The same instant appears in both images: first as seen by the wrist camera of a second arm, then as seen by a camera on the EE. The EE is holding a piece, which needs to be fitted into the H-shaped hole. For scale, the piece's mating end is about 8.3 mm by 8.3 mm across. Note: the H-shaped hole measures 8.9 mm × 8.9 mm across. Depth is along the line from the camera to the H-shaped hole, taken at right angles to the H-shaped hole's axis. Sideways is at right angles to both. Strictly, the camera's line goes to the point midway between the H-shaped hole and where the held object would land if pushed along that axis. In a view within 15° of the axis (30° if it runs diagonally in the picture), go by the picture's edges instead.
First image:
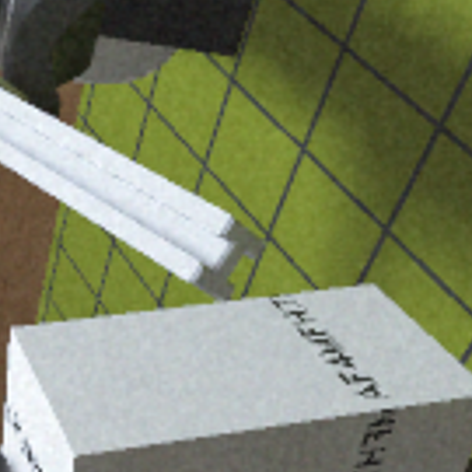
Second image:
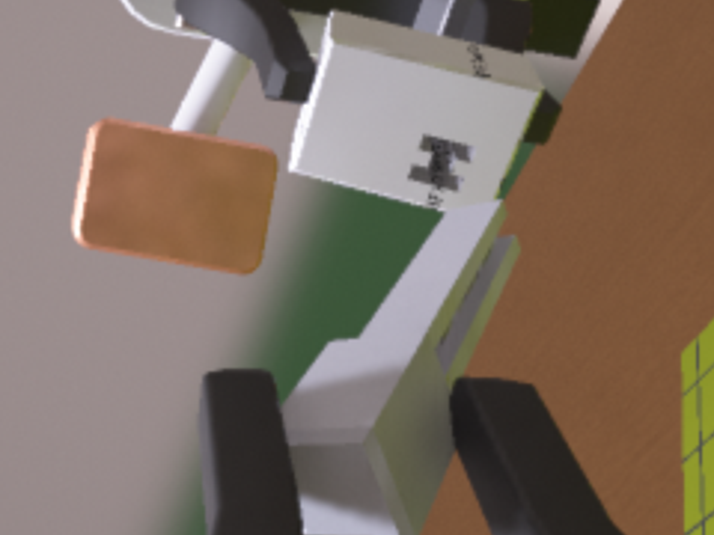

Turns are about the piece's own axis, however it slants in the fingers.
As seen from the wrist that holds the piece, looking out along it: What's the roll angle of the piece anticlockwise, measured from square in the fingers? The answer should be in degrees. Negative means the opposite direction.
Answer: 29

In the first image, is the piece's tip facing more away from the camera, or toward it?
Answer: Toward
